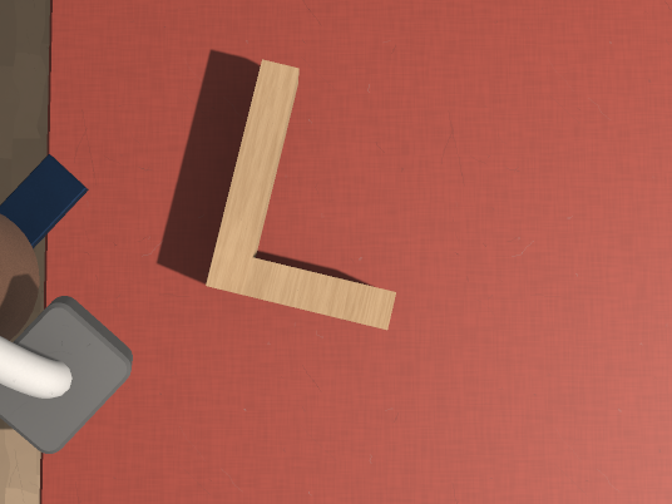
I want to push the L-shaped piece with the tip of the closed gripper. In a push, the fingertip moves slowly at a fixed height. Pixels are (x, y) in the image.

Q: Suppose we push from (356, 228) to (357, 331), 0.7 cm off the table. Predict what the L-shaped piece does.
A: It slides, and turns clockwise by about 25° (seen from above).
